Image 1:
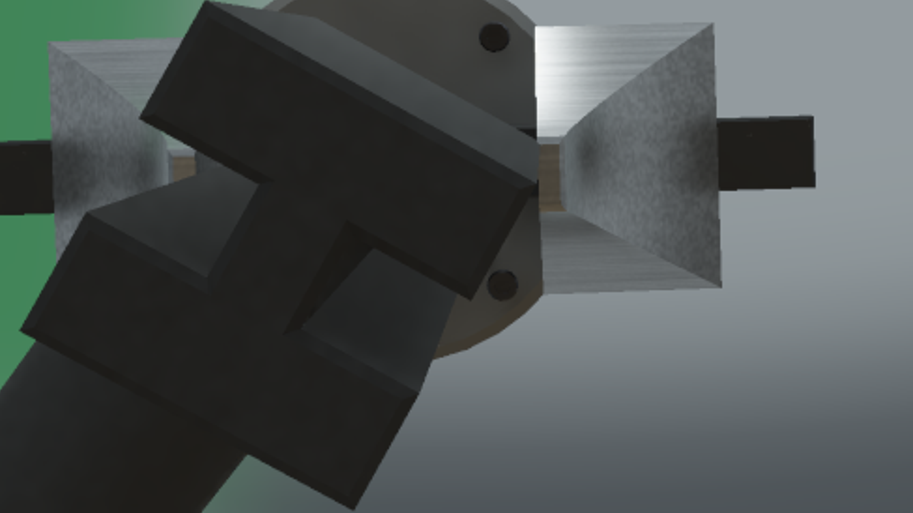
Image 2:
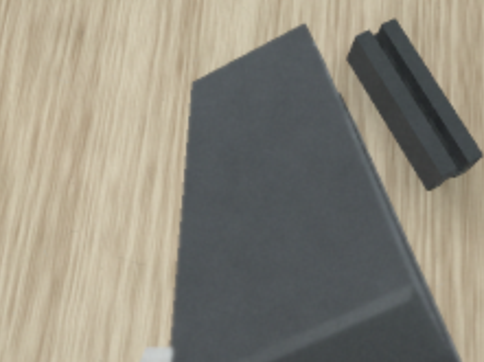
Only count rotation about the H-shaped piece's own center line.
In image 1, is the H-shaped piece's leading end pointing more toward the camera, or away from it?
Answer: Toward
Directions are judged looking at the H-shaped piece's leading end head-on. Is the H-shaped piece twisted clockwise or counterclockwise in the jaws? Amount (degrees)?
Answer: Clockwise, 31°
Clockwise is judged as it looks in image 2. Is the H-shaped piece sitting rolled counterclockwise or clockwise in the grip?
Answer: Counterclockwise
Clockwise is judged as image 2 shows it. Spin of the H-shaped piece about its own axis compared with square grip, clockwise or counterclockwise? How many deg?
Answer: Counterclockwise, 31°
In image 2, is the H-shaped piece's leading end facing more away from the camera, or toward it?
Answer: Away
